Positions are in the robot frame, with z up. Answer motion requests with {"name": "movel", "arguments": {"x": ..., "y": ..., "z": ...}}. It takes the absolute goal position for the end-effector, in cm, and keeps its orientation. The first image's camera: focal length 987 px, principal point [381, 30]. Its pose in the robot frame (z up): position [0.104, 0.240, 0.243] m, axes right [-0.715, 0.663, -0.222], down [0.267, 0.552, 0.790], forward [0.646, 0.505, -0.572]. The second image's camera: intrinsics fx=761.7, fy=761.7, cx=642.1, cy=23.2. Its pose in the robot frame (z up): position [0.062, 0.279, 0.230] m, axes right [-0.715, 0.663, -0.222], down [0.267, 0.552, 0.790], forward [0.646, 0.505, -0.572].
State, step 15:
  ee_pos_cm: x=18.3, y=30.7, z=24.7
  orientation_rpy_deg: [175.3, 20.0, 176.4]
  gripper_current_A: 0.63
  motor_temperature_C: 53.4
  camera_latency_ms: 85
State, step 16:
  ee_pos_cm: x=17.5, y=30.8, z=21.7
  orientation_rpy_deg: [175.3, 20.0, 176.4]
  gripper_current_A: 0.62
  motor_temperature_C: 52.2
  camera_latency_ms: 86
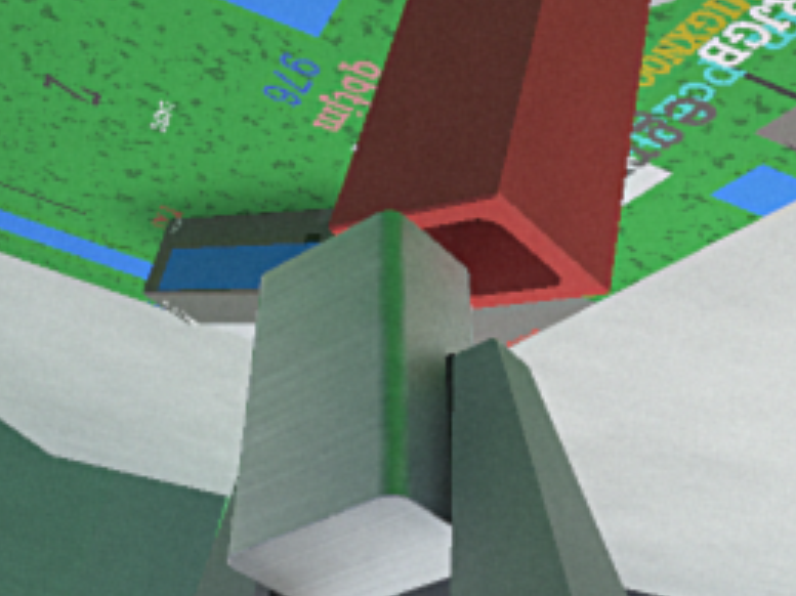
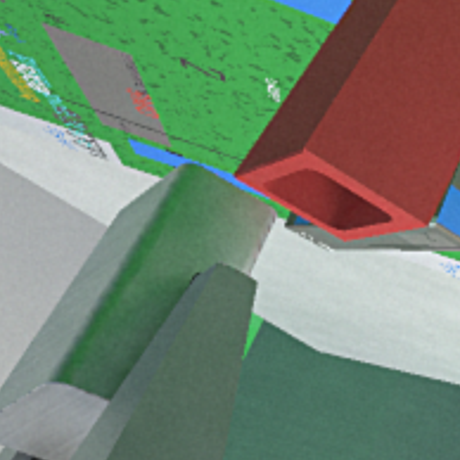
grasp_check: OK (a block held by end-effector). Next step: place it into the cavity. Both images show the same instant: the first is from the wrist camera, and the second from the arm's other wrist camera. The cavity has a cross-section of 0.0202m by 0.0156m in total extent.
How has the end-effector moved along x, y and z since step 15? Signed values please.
x=-0.8, y=0.1, z=-3.0
